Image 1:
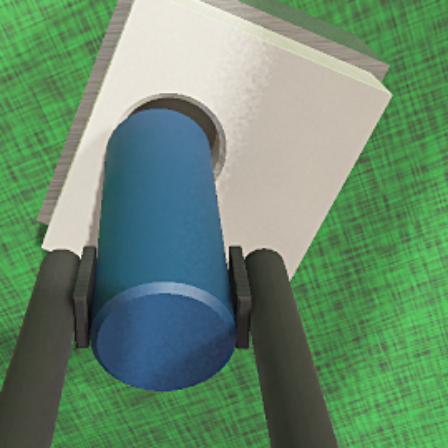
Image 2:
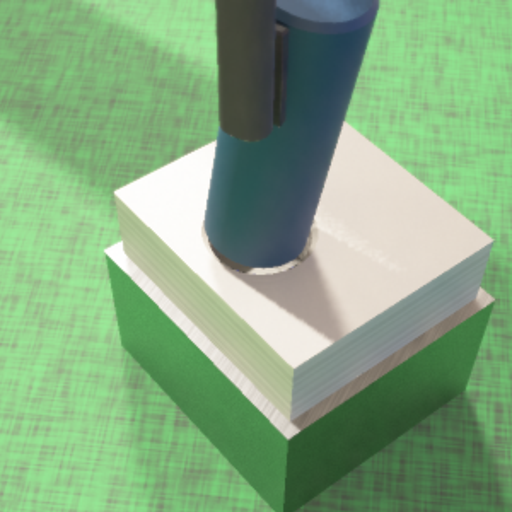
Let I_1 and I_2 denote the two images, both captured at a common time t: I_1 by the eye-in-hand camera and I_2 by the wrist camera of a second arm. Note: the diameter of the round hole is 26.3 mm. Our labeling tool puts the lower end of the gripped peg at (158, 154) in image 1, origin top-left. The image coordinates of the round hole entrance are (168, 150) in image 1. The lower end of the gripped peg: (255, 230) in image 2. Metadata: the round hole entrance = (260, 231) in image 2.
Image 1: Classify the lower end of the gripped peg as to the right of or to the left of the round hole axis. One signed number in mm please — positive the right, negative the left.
-3
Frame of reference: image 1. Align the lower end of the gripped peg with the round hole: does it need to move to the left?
No
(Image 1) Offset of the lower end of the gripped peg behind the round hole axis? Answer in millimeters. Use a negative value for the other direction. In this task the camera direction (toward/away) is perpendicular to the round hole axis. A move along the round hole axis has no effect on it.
0
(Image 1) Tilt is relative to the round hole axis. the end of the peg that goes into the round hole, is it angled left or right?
left
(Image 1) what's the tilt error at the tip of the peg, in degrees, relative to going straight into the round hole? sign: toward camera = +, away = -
+9°
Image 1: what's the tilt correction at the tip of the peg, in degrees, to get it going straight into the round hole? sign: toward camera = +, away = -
-9°
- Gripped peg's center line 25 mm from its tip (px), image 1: (159, 209)
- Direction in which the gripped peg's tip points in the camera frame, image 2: [-0.19, 0.47, 0.86]
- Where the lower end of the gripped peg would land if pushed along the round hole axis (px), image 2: (255, 237)
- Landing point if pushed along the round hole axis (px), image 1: (158, 150)
